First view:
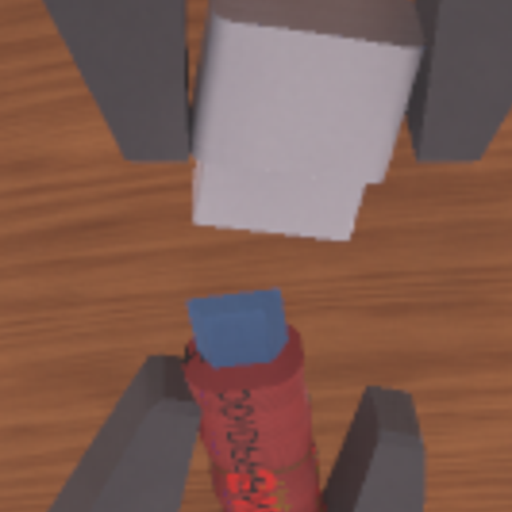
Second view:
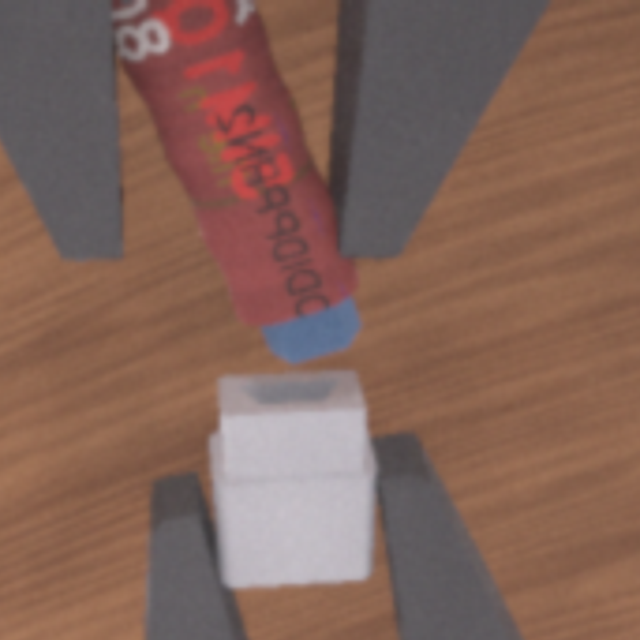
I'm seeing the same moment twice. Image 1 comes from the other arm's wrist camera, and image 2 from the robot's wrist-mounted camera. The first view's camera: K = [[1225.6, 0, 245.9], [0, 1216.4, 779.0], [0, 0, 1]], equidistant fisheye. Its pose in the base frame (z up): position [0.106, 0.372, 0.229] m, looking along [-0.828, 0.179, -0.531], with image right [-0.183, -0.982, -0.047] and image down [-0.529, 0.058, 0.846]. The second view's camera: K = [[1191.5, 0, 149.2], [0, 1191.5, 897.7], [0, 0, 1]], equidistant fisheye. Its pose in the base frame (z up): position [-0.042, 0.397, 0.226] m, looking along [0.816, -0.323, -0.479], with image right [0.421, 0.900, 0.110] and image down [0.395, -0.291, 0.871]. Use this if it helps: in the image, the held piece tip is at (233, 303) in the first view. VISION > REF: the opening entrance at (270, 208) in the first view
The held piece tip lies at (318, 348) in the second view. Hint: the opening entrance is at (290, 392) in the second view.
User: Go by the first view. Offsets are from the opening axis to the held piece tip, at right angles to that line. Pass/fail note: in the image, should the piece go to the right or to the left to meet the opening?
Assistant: To the right

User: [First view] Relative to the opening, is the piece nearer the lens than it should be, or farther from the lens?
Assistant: Nearer

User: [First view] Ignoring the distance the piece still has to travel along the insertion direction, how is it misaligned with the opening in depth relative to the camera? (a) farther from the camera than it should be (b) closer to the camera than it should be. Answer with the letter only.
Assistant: b

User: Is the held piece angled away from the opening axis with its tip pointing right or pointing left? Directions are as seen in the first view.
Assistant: Left

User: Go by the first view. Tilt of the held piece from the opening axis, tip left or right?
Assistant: Left
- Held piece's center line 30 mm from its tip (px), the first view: (268, 487)
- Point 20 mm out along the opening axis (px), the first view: (239, 346)
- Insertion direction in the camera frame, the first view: [0.16, -0.44, -0.88]
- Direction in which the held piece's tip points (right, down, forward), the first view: [-0.13, -0.45, -0.88]
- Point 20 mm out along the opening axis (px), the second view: (285, 232)
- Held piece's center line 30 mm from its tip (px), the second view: (215, 94)
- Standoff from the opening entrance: 9 mm
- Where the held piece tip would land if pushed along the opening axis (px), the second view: (319, 417)
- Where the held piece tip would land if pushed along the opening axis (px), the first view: (247, 237)
